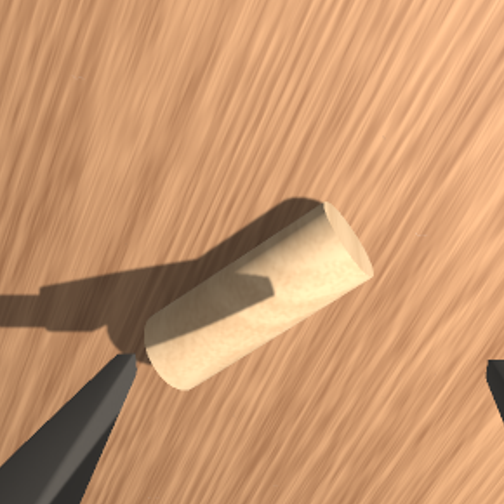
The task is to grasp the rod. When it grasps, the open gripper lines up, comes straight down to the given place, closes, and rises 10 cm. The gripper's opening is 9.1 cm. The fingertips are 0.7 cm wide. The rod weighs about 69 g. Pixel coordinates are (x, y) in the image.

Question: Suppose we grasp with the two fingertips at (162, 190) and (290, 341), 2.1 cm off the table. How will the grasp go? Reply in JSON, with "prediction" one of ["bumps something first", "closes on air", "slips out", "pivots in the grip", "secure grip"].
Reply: {"prediction": "secure grip"}
